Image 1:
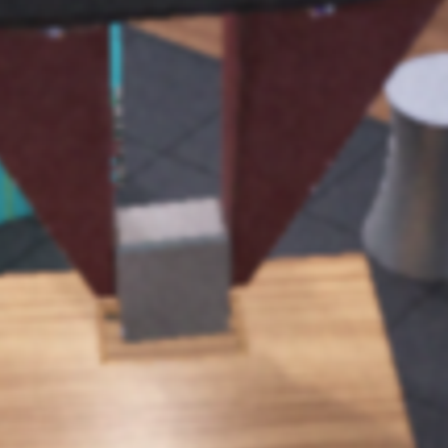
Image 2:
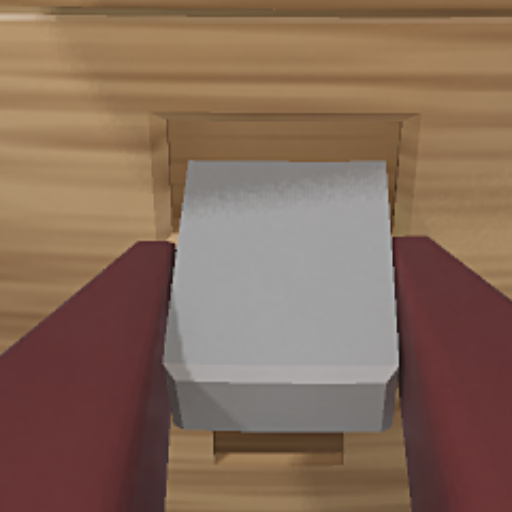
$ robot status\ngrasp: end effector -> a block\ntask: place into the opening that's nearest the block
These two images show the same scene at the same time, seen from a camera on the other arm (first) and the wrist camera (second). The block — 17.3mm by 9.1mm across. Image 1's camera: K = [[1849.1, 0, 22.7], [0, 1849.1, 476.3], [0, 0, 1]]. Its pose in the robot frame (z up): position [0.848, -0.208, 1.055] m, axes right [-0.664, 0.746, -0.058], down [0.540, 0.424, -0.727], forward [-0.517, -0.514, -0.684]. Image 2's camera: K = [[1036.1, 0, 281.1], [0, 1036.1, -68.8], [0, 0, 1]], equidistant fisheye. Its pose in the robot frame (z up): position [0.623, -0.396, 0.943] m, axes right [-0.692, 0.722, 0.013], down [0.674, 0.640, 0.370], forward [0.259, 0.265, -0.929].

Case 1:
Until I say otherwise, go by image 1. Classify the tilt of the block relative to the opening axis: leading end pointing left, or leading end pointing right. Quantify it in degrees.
1 degree right
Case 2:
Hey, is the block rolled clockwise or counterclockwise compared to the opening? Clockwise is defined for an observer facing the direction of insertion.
counterclockwise
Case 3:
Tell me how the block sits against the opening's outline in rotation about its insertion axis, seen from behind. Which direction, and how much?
Counterclockwise, 2 degrees
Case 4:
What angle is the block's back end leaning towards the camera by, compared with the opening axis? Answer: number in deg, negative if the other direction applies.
10
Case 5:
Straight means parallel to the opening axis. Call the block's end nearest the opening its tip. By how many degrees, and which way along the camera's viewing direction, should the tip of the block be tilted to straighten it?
10° toward the camera
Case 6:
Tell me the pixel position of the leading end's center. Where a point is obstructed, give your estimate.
(172, 322)
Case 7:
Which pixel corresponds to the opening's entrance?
(170, 329)
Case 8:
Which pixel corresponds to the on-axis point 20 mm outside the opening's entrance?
(170, 229)
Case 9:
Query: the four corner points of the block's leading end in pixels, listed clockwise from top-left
(123, 310), (216, 300), (222, 333), (128, 343)
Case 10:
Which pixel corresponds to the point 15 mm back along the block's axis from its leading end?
(170, 259)
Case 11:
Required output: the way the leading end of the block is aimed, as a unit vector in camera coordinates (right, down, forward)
[0.09, 0.59, 0.80]
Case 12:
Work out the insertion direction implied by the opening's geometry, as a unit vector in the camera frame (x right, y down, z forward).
[0.06, 0.73, 0.68]
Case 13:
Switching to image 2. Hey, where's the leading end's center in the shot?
(287, 189)
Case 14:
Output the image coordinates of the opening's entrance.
(283, 186)
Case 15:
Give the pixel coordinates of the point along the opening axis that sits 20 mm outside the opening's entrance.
(287, 337)
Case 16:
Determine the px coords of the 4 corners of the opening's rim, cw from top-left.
(165, 126), (403, 127), (393, 240), (171, 239)
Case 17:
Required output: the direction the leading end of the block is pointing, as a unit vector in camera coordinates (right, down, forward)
[0.03, -0.53, 0.85]
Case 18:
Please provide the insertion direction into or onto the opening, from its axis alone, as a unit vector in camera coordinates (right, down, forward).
[-0.01, -0.37, 0.93]
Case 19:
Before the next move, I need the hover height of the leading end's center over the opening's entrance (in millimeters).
1.1
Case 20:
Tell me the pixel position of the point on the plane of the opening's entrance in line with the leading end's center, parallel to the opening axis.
(287, 182)
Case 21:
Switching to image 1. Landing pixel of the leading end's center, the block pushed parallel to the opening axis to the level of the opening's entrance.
(172, 327)
